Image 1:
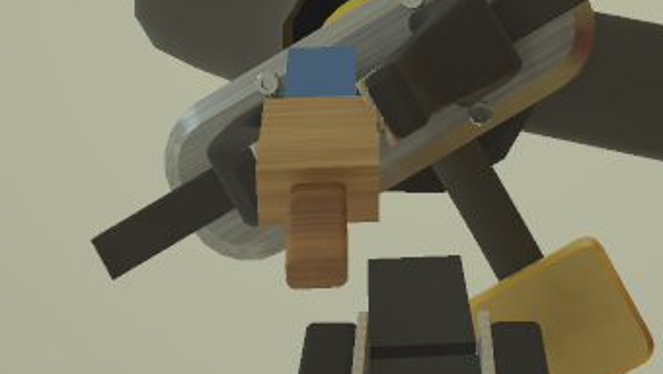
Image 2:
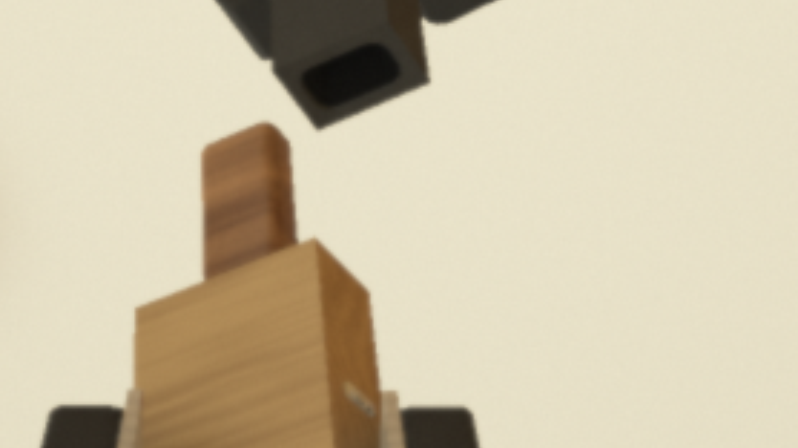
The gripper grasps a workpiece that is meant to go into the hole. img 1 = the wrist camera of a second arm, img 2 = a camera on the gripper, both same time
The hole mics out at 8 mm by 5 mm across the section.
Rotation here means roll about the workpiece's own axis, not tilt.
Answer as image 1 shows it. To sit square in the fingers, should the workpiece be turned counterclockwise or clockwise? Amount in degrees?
31 degrees counterclockwise
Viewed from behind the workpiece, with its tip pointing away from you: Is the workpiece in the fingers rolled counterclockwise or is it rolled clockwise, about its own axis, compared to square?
Counterclockwise
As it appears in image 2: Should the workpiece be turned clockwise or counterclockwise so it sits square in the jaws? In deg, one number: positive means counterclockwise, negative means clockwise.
-31
